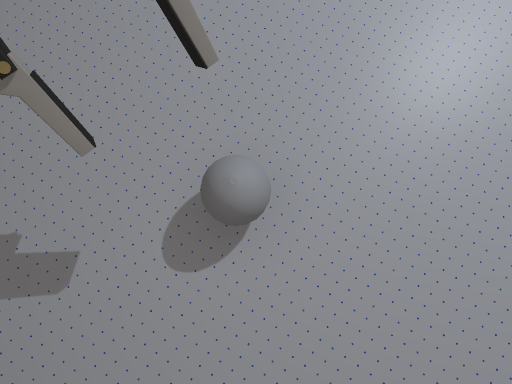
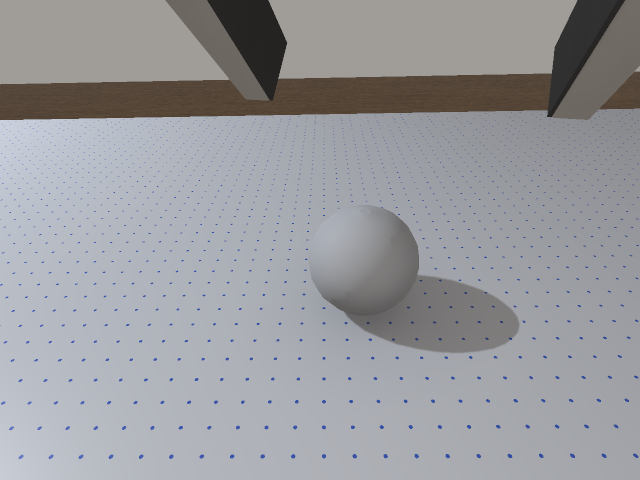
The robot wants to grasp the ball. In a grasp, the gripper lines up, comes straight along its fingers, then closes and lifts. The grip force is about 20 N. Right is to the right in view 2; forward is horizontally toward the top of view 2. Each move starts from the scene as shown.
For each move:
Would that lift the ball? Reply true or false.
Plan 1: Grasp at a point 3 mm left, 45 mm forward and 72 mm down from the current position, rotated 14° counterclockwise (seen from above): true
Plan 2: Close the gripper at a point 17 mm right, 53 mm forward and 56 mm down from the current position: false
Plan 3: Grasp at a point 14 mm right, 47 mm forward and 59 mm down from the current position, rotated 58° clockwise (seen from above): false
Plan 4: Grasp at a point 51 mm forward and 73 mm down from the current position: true
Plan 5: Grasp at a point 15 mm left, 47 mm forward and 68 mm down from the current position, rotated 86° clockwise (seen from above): false
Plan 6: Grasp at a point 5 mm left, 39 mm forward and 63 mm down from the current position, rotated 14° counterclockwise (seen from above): false
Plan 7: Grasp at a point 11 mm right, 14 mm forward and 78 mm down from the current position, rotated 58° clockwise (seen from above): false
